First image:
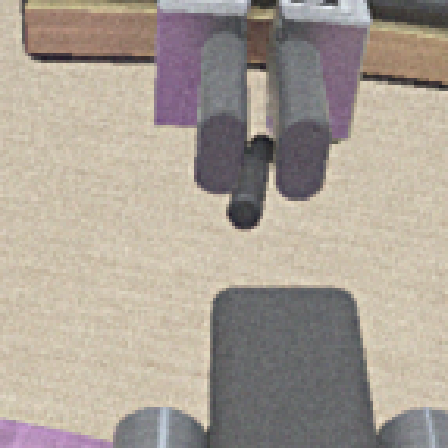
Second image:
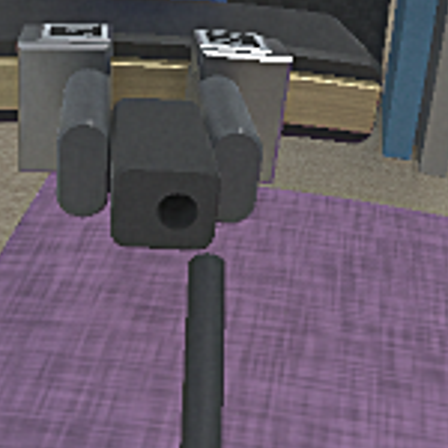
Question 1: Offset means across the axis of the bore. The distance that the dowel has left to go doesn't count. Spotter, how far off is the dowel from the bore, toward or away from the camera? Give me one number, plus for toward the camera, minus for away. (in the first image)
+3 mm

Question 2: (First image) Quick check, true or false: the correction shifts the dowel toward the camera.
False

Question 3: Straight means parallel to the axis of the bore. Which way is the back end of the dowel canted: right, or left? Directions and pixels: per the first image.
It's canted right.

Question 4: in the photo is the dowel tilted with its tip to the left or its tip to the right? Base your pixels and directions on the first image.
left

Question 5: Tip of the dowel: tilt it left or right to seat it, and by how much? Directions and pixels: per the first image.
Right by 3°

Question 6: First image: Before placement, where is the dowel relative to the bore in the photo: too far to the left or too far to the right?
It's too far to the left.

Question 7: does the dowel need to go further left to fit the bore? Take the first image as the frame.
no

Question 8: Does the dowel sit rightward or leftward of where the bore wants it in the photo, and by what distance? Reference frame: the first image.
Leftward, 3 mm

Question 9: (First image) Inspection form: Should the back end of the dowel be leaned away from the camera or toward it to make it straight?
The back end should be leaned 21° toward the camera.

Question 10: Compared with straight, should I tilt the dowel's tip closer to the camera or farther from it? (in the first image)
Farther from the camera.
